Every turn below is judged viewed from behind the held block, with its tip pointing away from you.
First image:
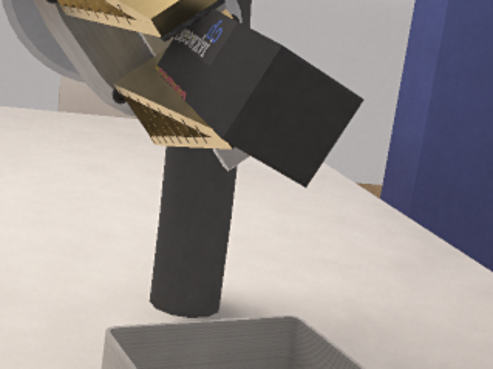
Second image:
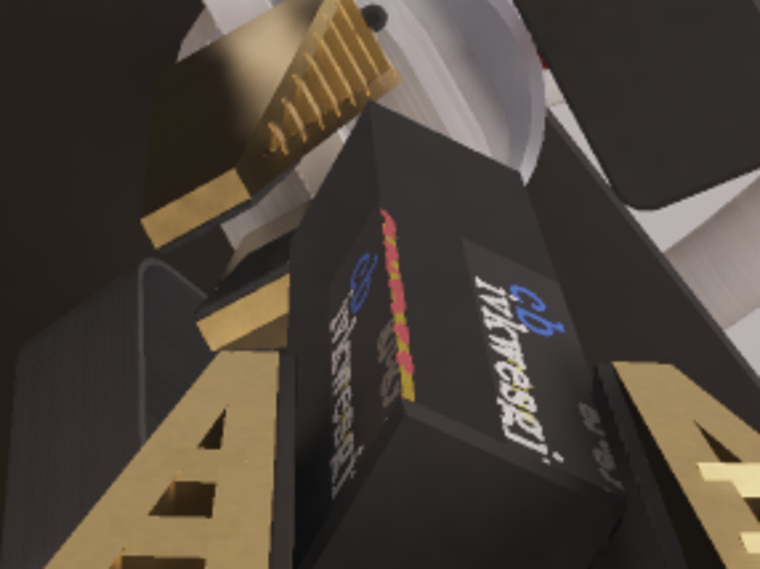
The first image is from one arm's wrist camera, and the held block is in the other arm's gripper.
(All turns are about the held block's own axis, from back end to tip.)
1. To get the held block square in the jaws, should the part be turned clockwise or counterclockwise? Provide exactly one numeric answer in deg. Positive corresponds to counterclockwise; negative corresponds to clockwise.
25
